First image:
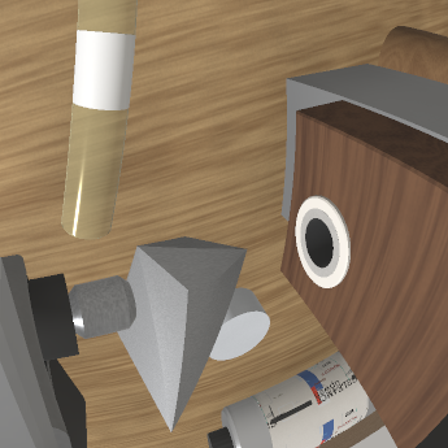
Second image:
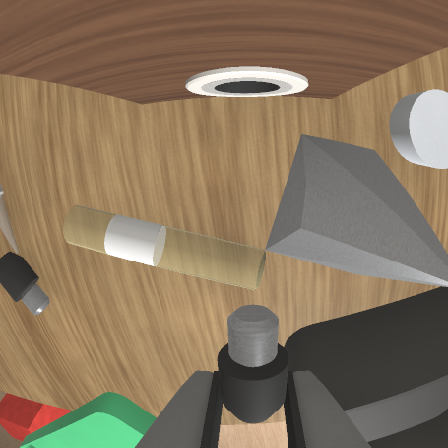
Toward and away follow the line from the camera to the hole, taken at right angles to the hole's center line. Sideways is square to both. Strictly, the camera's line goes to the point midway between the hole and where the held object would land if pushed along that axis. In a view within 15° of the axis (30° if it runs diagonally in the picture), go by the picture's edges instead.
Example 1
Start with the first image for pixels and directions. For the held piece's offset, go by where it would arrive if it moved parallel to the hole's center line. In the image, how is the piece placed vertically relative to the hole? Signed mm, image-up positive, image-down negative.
-0.8 mm

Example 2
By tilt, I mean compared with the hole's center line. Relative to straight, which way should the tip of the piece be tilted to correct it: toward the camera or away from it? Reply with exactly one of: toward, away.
toward

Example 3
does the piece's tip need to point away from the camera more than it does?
no

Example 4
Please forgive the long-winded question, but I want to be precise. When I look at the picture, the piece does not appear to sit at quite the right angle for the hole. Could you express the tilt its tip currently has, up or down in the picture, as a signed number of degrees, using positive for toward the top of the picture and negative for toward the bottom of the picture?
+4.0°

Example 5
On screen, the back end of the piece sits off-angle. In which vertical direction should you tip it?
Up

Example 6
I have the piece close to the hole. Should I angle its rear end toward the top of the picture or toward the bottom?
Top
